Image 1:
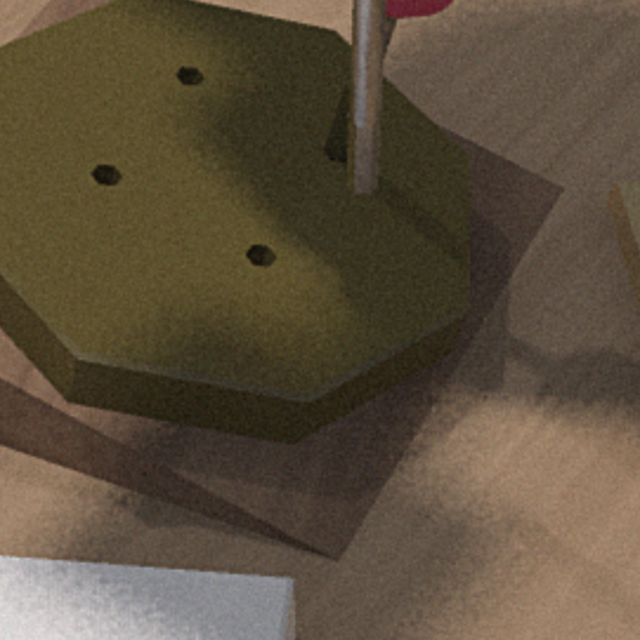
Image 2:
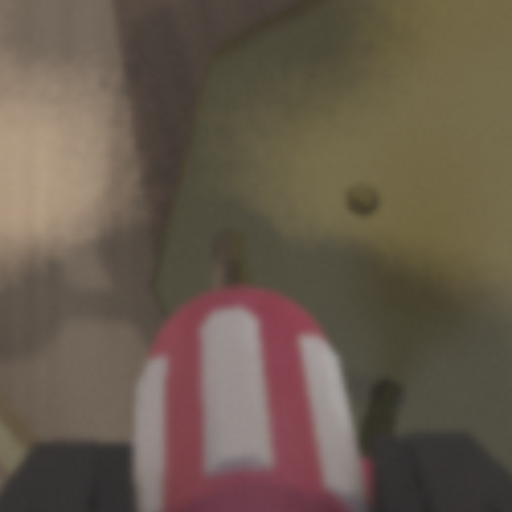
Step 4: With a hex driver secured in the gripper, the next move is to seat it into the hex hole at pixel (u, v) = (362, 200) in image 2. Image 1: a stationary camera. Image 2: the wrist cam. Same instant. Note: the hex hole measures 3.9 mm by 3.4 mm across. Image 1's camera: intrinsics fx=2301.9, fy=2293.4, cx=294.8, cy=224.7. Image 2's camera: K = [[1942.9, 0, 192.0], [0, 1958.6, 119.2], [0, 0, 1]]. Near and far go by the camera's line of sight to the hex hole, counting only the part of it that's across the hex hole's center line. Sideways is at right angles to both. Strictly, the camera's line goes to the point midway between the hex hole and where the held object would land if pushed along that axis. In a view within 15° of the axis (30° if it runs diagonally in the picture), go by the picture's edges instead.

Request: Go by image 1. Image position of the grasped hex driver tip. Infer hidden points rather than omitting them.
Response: [362, 186]

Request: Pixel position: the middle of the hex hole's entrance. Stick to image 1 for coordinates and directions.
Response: [261, 255]

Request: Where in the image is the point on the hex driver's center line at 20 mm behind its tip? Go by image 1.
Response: [367, 42]

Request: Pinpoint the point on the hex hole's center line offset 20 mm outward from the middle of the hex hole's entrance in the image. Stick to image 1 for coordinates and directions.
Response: [298, 139]

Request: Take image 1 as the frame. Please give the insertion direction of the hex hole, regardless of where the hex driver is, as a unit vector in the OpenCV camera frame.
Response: [-0.22, 0.66, 0.71]

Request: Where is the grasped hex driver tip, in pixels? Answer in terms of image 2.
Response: [229, 244]

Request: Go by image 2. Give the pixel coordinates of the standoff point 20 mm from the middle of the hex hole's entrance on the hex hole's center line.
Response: [333, 267]

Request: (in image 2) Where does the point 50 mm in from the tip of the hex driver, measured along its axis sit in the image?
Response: [247, 462]

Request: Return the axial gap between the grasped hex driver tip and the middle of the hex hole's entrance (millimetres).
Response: 21.2 mm

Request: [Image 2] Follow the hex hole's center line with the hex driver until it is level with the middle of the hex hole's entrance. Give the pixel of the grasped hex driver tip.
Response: [269, 175]

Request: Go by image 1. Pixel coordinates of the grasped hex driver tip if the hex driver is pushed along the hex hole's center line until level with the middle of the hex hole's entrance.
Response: [318, 309]

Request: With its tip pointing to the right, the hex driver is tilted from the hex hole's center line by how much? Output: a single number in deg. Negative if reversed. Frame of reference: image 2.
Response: -10

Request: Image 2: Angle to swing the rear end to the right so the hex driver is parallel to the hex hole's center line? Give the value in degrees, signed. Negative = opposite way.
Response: -10

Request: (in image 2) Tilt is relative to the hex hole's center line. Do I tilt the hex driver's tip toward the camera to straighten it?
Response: Yes.

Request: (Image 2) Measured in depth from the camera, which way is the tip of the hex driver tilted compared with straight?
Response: Away from the camera

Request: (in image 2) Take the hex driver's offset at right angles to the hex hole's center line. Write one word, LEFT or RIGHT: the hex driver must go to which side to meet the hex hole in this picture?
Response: RIGHT

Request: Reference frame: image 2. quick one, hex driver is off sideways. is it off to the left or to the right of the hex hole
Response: to the left

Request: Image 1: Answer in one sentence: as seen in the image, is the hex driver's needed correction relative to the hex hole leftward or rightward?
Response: Its needed correction is leftward.

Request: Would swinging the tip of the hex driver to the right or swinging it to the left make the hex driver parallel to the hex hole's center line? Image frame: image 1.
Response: Left
